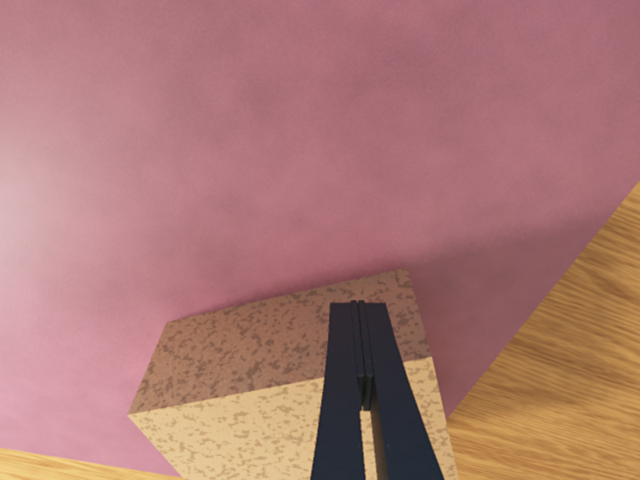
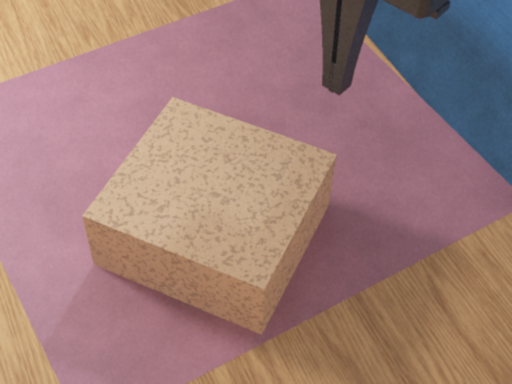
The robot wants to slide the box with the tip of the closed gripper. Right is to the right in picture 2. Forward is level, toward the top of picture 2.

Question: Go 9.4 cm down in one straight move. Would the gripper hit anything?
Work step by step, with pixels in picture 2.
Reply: Path of the gripper's tip: (336, 87) to (324, 174)
Height above the table: 7.2 cm to -2.2 cm
After 7.2 cm, a finger hits the table at (332, 151).
Answer: Yes.
